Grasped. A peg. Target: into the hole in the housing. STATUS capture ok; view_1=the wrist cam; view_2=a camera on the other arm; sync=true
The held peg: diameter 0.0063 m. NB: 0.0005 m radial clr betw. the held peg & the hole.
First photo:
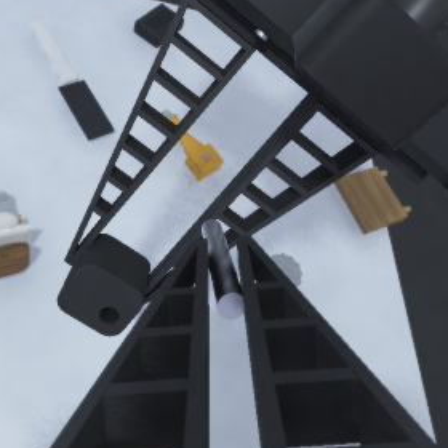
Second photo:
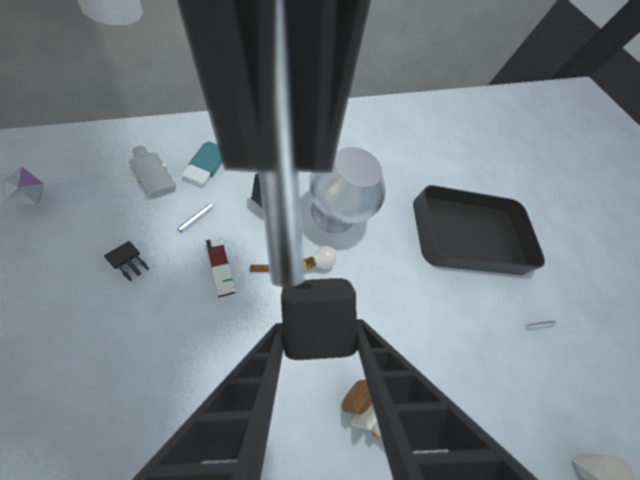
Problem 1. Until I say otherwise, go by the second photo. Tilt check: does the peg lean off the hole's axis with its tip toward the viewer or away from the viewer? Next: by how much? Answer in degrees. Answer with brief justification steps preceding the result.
Tip at (287, 279)
20 mm back along its center line: (278, 165)
If it were straight, that would be at (280, 165)
The difference has a component of 1.6 px toward the viewer
At about 0.56 px/mm, that's 1.6 / 0.56 = 2.9 mm
Its tail end leans asin(2.9 / 20) = 8° that way, so its tip points away from the viewer
=> 8 degrees away
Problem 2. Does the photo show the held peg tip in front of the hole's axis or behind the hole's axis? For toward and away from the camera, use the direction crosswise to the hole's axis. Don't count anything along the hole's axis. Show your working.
The second photo: tip at (287, 279), hole at (302, 285)
The first photo: tip at (211, 229), hole at (109, 316)
Let g be the gap along the axis, d the offset away from the second photo's camera, and s the offset to the right in the second photo
s ≈ -3.6 mm
In the second photo it looks 1.4 mm out along the axis: 0.95 g + 0.31 d + 0.01 s = 1.4
In the first photo it looks -29.8 mm out along the axis: 0.64 g + 0.73 d - 0.24 s = -29.8
Solving: g = 21.3 mm, d = -60.7 mm
=> In front
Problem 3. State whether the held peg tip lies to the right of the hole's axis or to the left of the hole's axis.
Left
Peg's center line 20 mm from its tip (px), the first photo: (219, 259)
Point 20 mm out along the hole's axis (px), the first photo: (97, 356)
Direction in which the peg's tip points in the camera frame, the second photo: [0.04, 0.95, 0.32]
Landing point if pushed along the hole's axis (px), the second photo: (294, 385)
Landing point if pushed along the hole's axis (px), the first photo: (211, 198)
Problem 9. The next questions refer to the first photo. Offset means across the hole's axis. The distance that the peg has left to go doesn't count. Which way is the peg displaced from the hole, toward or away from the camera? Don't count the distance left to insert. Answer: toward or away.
toward
